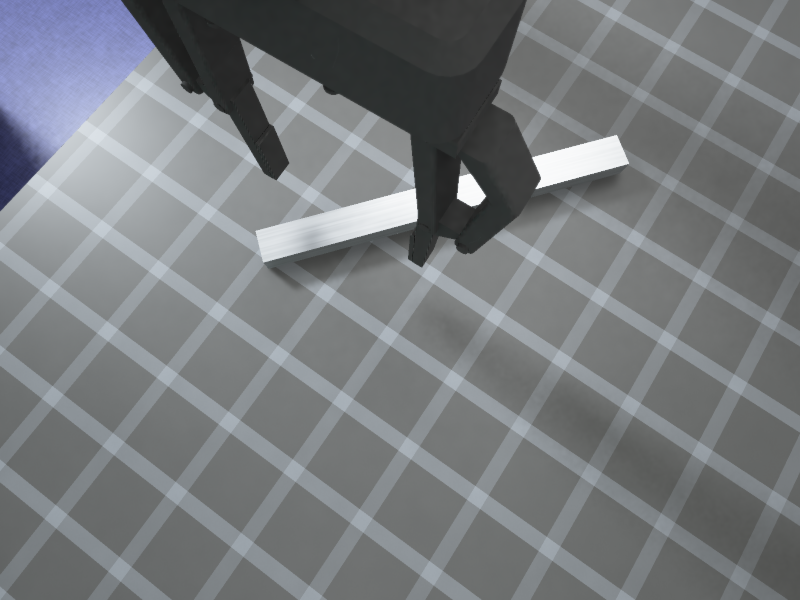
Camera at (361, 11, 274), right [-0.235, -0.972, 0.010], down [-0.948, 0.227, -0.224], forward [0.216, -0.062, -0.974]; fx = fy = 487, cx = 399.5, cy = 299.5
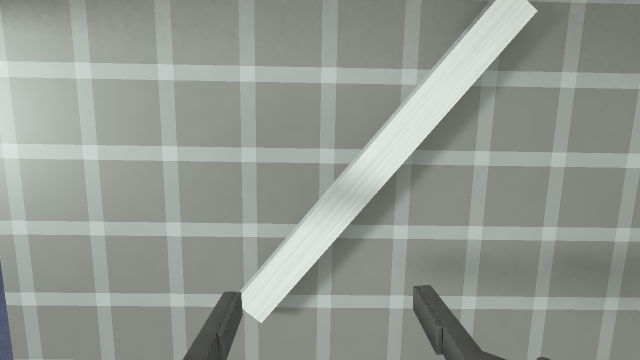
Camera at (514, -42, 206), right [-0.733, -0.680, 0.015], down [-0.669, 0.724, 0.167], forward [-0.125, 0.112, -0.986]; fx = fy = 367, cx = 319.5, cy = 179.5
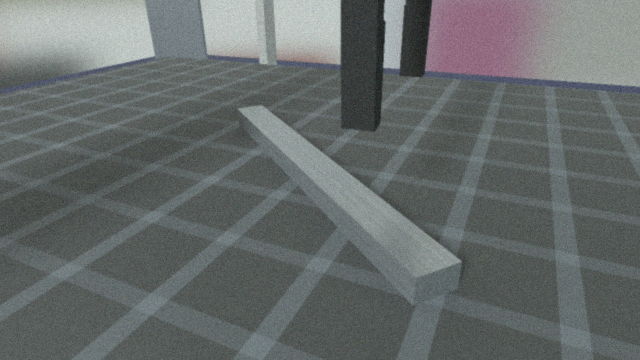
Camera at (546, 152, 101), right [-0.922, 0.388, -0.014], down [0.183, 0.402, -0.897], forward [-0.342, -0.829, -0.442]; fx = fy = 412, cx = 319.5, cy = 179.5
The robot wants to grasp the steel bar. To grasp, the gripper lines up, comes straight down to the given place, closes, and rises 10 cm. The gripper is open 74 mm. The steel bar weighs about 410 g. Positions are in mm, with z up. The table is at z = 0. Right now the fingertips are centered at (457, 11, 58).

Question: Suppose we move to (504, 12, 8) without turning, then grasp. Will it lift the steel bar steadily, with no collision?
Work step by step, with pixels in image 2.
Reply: Open fingertips: (193, 205) and (327, 201)
Their height above the table: 8 mm
Way in: a finger hits the steel bar at (328, 193).
Answer: No

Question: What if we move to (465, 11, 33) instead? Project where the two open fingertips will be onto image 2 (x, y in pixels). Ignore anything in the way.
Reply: (238, 267) and (387, 262)

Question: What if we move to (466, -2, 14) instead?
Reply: (261, 235) and (396, 231)

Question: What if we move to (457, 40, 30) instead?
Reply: (216, 314) and (359, 309)

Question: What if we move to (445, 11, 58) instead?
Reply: (261, 319) and (430, 313)

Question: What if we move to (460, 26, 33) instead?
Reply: (227, 293) and (374, 288)

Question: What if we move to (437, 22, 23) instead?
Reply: (269, 307) and (406, 303)
